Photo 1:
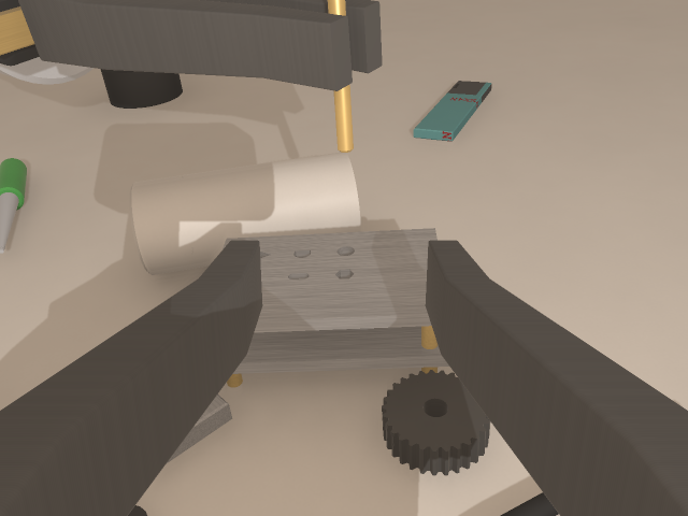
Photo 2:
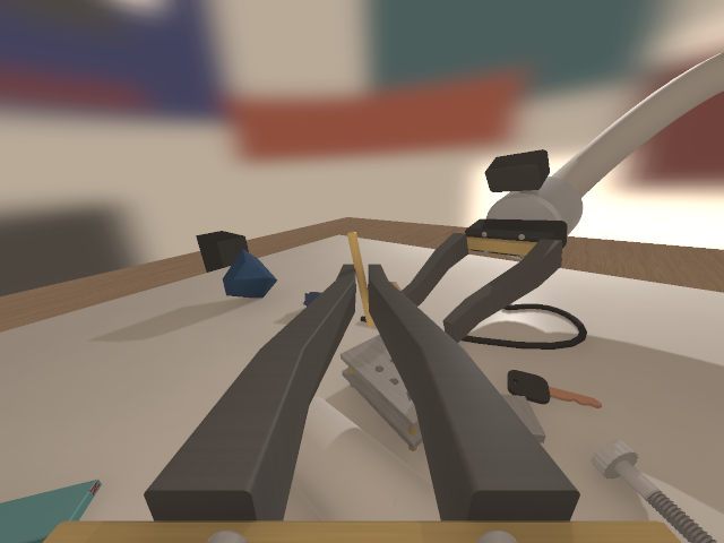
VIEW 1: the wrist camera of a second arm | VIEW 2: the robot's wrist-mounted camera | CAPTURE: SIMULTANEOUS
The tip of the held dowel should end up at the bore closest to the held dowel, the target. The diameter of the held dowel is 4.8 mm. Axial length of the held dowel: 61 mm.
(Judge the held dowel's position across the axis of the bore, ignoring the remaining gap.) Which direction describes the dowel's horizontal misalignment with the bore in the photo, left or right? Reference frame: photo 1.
Right
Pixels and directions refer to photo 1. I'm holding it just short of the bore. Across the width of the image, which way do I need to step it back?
To the left.
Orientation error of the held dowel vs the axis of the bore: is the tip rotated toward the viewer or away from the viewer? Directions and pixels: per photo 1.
toward
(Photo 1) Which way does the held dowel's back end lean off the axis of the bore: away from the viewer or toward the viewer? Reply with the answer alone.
away
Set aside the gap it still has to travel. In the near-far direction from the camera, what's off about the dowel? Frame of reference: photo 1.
It's too far from the camera.
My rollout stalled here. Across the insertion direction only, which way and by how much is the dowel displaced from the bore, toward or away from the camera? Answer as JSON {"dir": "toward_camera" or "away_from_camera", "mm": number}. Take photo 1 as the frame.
{"dir": "away_from_camera", "mm": 2.9}
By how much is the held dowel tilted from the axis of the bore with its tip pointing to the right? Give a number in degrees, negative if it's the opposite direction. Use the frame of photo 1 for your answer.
-1
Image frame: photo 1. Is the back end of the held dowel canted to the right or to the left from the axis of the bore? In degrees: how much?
1° right
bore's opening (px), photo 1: (345, 251)
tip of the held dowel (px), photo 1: (345, 151)
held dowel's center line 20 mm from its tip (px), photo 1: (341, 83)
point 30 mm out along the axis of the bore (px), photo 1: (338, 167)
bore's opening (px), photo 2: (379, 368)
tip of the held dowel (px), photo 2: (371, 325)
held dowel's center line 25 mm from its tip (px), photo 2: (363, 291)
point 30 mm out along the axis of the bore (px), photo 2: (377, 330)
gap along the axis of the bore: 33.7 mm
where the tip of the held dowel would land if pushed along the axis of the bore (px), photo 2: (373, 369)
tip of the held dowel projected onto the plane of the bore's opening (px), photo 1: (353, 245)
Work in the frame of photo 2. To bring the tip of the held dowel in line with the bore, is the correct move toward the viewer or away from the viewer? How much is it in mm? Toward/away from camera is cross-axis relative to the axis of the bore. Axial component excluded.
0.0 mm
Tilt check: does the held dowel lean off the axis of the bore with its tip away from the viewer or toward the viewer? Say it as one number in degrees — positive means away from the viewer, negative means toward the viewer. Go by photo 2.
5
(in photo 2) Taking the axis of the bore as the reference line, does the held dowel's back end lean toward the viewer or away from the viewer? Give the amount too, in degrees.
5° toward
